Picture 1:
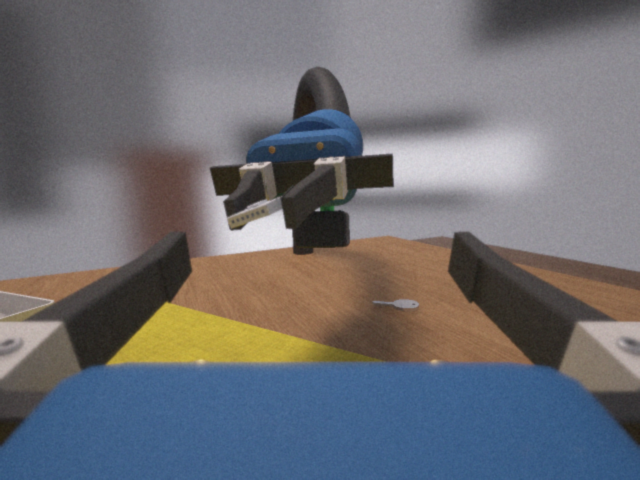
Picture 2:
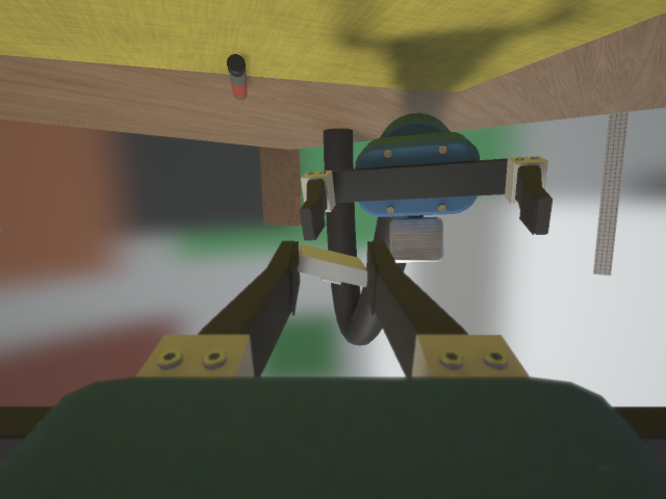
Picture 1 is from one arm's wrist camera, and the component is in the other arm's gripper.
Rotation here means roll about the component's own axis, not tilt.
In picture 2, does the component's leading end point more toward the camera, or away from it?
Away
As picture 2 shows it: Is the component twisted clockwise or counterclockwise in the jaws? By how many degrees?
Clockwise, 17°
